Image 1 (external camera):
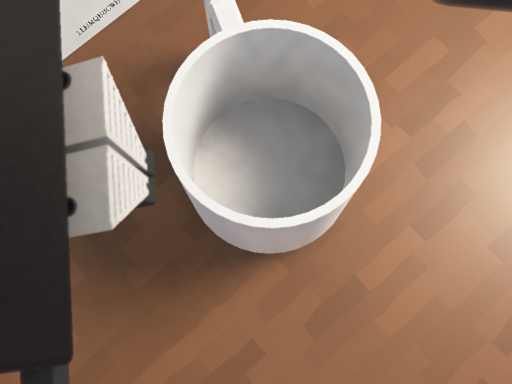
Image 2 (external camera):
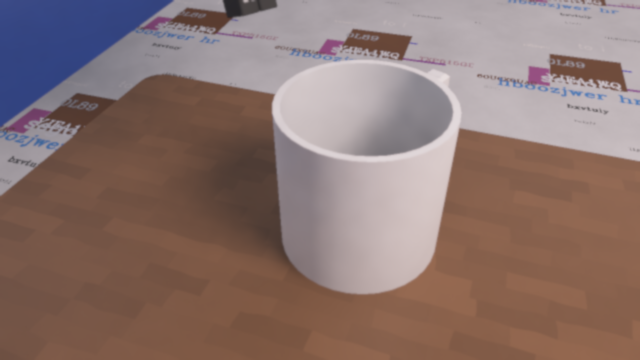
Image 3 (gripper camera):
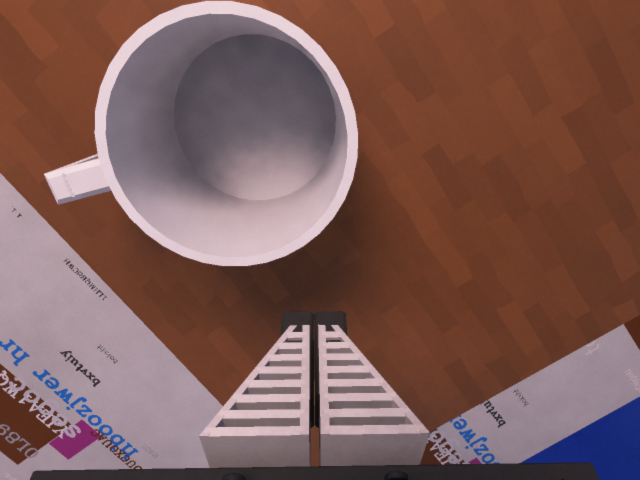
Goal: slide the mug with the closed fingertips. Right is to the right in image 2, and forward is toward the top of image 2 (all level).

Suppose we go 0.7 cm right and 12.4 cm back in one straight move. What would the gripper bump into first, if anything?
Nothing
